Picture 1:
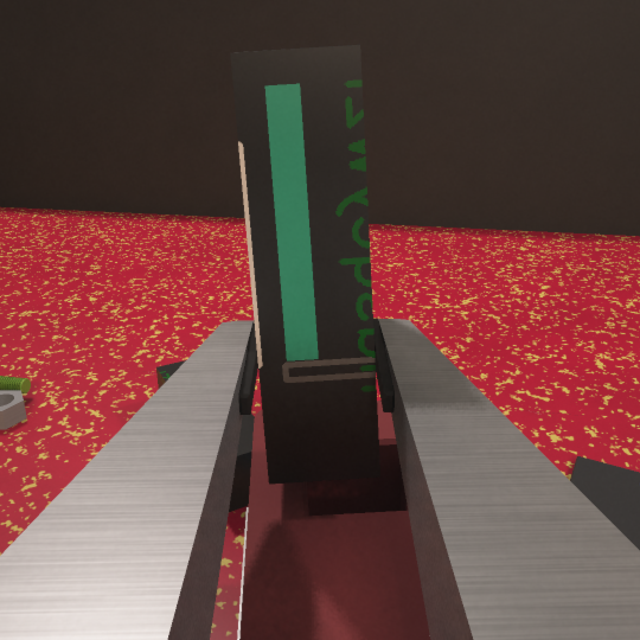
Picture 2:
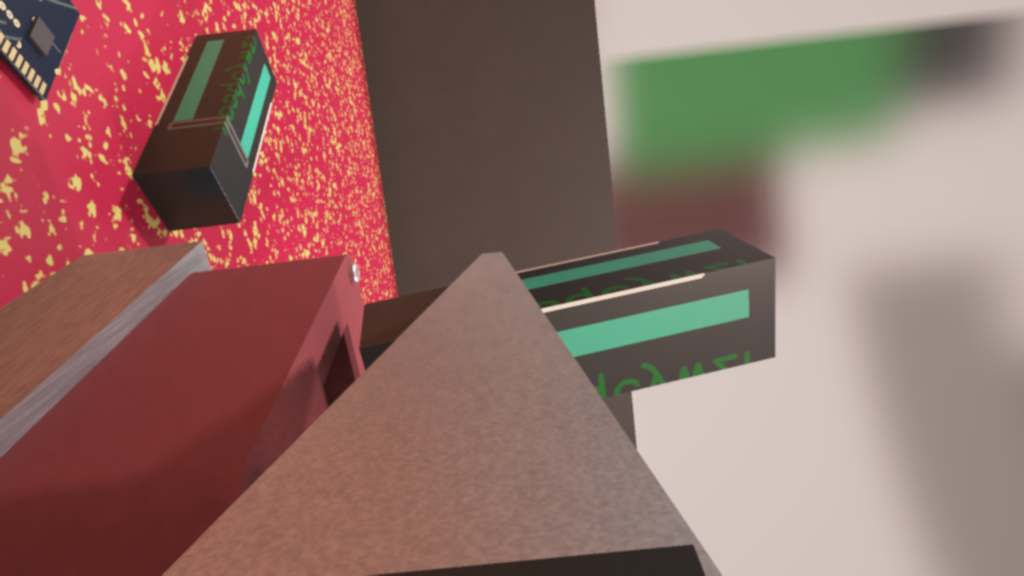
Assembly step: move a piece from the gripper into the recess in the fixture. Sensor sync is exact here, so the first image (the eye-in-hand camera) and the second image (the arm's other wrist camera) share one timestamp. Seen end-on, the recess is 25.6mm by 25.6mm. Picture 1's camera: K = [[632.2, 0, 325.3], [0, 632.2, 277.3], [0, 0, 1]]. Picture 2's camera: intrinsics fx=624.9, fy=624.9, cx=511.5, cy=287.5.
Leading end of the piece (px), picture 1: [324, 453]
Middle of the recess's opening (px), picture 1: [359, 473]
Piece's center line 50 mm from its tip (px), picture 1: [309, 239]
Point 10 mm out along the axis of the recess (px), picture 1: [360, 437]
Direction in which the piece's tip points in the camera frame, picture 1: [0.06, 0.97, 0.22]
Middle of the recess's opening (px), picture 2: [349, 403]
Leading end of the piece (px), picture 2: [375, 373]
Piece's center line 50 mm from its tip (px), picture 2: [594, 324]
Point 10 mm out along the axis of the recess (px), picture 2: [393, 398]
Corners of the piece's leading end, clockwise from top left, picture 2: [364, 303], [388, 392], [387, 449], [358, 348]
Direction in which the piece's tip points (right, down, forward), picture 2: [-0.97, 0.21, -0.11]
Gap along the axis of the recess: 7.9 mm
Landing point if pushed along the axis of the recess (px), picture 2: [339, 377]
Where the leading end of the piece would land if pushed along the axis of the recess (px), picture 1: [324, 482]

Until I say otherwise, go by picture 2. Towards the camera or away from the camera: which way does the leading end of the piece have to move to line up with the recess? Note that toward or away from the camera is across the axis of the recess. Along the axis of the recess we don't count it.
Away

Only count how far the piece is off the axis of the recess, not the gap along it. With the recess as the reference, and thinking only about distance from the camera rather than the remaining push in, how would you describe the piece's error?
Closer to the camera than the target

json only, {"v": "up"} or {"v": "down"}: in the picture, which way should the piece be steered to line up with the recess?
{"v": "down"}

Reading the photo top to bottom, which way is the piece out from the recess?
Toward the top

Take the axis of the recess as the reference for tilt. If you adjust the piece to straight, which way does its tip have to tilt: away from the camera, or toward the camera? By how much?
Away from the camera, 4 degrees

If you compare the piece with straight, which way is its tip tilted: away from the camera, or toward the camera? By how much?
Toward the camera, 4 degrees

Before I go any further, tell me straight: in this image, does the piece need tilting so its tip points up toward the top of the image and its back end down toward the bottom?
Yes

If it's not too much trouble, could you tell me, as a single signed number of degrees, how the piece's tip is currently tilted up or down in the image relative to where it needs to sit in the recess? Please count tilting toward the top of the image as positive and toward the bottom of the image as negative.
-6°
